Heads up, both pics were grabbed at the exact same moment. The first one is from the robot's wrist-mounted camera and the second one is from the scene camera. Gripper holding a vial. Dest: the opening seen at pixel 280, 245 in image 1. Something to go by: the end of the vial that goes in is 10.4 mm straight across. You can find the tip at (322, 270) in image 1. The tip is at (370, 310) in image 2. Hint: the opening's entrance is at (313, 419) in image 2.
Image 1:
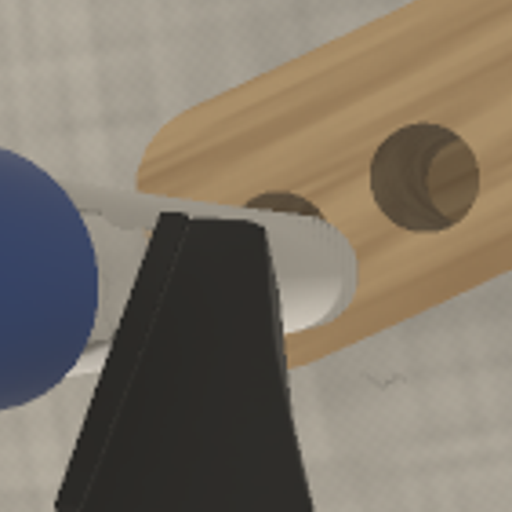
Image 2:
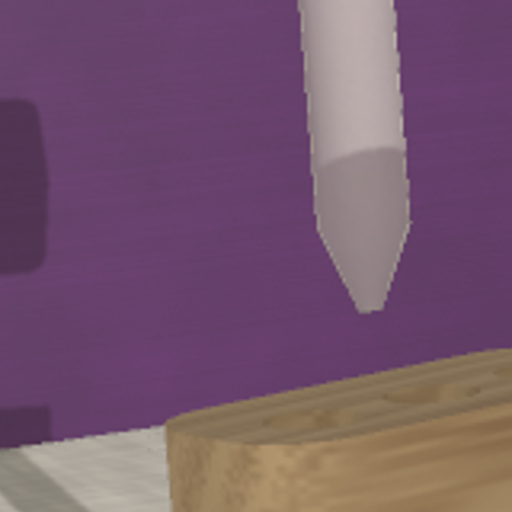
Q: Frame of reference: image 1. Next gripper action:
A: Move the vial 7 mm to the left and 2 mm toward the top of the picture. Then slide it straight in.
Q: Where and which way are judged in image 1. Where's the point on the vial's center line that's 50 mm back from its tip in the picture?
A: (168, 276)
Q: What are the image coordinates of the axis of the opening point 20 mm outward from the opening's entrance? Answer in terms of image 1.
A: (228, 251)
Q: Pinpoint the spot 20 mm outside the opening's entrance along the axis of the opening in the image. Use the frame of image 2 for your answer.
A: (298, 241)
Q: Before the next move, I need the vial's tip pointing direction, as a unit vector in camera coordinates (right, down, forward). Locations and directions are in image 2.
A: [0.08, 1.00, 0.05]
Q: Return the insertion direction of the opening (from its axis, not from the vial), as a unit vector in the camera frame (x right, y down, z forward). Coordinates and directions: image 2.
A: [0.09, 0.99, 0.08]
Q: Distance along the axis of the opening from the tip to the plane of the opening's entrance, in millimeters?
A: 12 mm
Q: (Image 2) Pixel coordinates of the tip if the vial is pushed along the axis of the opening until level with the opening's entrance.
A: (378, 415)
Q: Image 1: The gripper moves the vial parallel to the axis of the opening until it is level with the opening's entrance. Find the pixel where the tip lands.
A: (346, 265)
